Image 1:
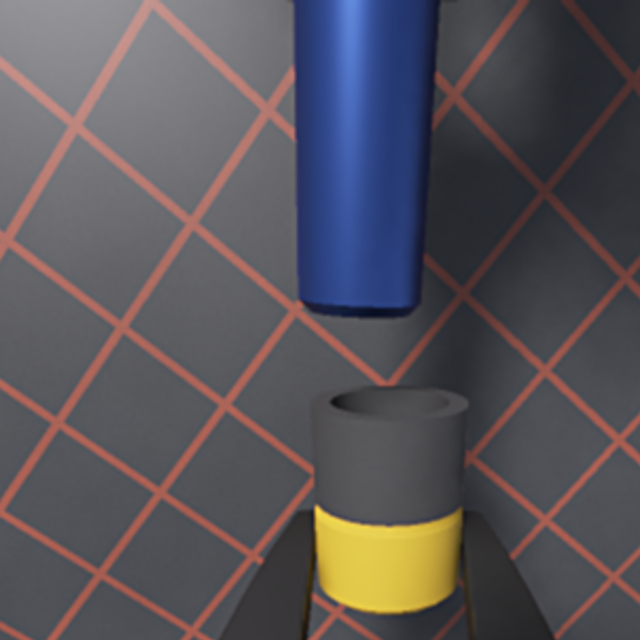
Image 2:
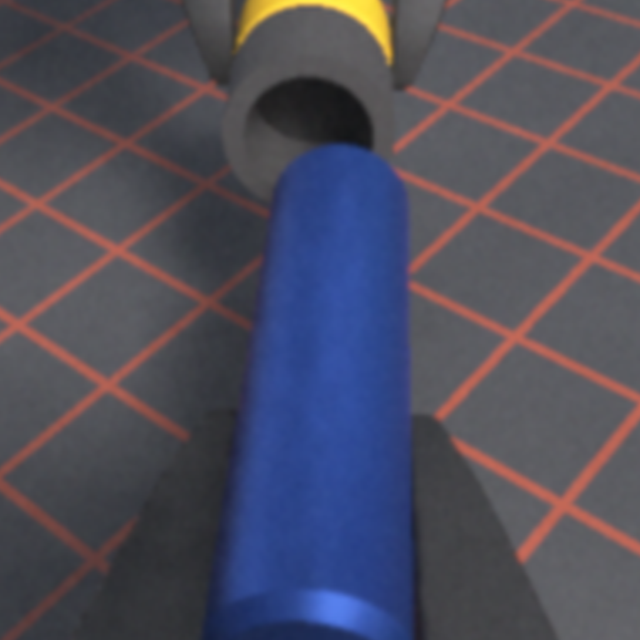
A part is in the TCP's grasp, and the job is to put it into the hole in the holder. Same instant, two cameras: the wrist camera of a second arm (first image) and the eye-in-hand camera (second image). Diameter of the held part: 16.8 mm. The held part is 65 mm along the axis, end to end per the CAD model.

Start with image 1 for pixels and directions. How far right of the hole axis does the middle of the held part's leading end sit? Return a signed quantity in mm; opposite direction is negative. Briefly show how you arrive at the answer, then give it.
Tip at [359, 313], hole at [389, 401]
Gap along the axis ≈ 11.7 mm
Pushed straight in, it lands at [360, 398]
Its miss has a component of 29.0 px left
Scale that way ≈ 6.94 px/mm
Offset = 29.0 / 6.94 = 4.2 mm
Answer: -4.2
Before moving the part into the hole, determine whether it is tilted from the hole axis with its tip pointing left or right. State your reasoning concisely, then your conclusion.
Tip at [359, 313]
30 mm back along its center line: [366, 41]
If it were straight, that would be at [355, 41]
The difference has a component of 10.1 px right
At about 8.57 px/mm, that's 10.1 / 8.57 = 1.2 mm
Its rear end leans asin(1.2 / 30) = 2° that way, so its tip points left
Answer: Left
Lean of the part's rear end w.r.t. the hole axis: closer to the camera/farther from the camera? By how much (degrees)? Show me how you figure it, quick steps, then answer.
If it were straight, the part would be seen about 85° from end-on
It's seen about 85° from end-on
Its rear end leans 85 - 85 = 0°
Answer: 0°
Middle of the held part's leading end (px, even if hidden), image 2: [340, 199]
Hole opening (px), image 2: [308, 138]
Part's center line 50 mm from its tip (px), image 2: [316, 517]
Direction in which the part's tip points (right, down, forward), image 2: [0.05, -0.73, 0.68]
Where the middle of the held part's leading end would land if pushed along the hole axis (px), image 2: [340, 149]
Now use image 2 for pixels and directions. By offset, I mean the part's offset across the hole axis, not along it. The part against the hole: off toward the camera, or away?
away
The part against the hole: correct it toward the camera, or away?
toward the camera
